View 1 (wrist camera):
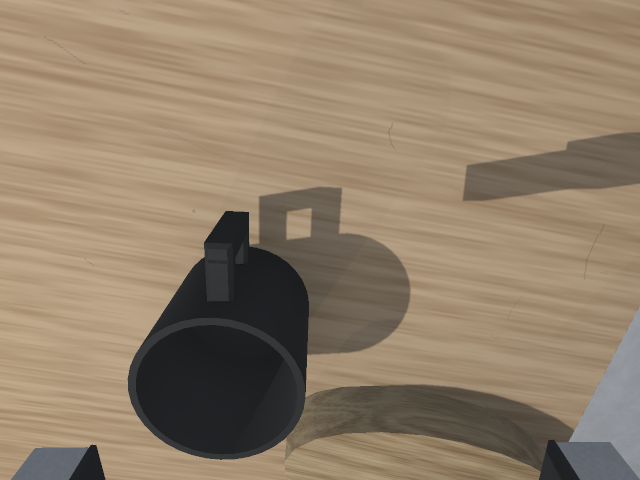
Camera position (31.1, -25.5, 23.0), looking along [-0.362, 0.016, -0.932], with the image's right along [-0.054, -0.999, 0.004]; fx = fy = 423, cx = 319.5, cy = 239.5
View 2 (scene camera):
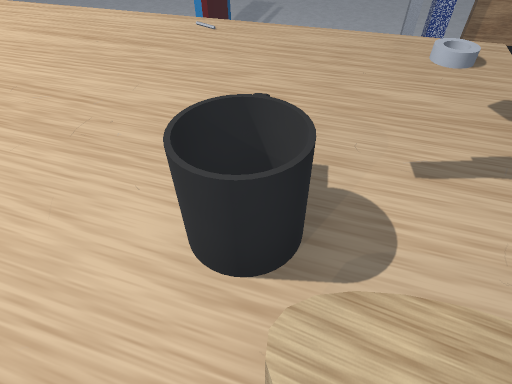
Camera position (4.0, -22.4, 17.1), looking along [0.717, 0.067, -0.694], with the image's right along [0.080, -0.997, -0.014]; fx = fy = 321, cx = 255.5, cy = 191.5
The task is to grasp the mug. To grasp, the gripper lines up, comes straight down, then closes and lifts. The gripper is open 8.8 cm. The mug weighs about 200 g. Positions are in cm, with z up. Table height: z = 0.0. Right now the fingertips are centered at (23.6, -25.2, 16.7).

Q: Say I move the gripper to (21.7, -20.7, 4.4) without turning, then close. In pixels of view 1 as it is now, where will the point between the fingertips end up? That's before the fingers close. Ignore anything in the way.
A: (231, 288)

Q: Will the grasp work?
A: Yes.

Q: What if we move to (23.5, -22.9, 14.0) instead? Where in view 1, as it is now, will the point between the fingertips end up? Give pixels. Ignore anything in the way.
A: (234, 392)

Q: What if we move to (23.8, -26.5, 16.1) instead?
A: (384, 441)

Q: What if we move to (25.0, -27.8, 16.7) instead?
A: (457, 413)

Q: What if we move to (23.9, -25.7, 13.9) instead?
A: (340, 372)

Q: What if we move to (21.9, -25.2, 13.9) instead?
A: (324, 431)

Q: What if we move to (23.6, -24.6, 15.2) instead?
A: (296, 419)

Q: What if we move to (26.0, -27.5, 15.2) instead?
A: (421, 325)
